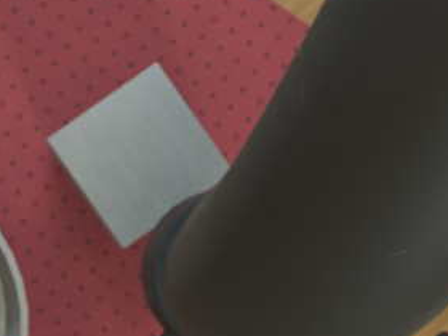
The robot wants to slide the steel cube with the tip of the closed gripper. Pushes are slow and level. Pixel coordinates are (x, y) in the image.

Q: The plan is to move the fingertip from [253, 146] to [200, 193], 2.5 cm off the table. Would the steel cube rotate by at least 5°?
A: Yes.
